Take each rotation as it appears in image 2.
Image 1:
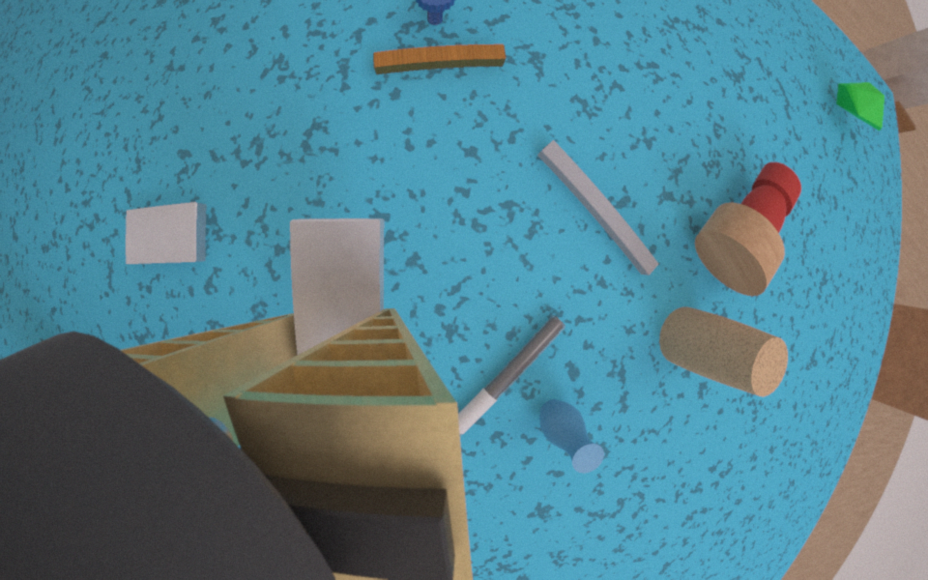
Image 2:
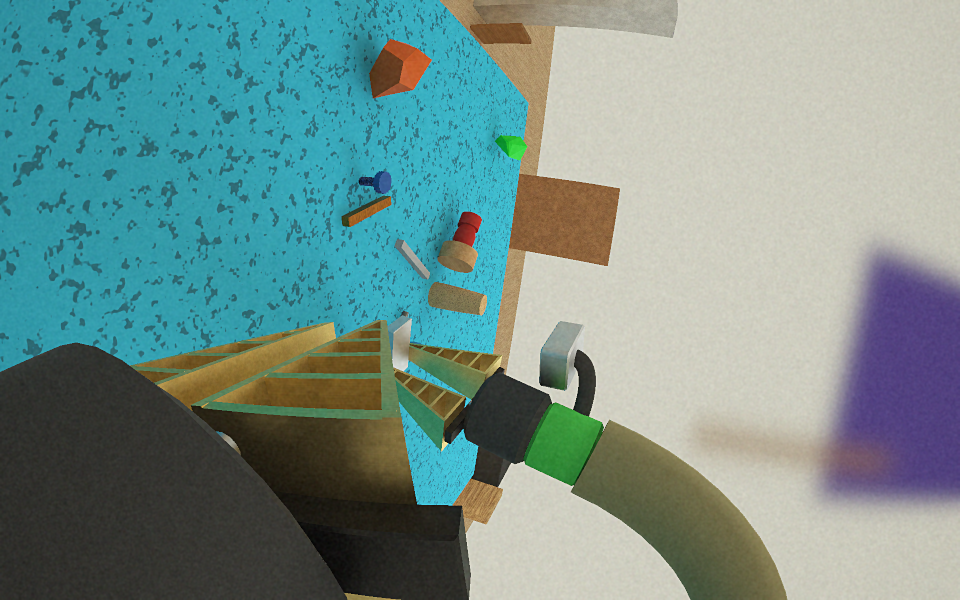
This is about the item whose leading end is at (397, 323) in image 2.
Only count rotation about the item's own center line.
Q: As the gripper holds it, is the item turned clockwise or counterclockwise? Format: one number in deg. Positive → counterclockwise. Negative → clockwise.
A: 7
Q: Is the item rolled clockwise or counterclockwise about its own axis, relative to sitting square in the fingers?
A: Counterclockwise
